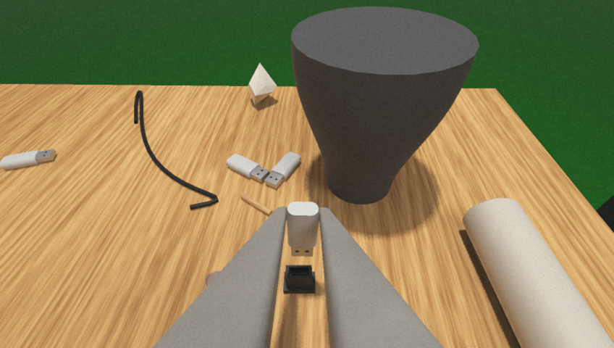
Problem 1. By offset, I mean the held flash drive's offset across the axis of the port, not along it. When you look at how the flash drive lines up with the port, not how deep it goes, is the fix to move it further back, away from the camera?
No

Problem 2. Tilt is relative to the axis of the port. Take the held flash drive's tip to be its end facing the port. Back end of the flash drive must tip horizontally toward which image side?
Left

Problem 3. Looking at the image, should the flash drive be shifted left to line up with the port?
Yes

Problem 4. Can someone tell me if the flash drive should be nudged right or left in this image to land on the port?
It should be nudged left.
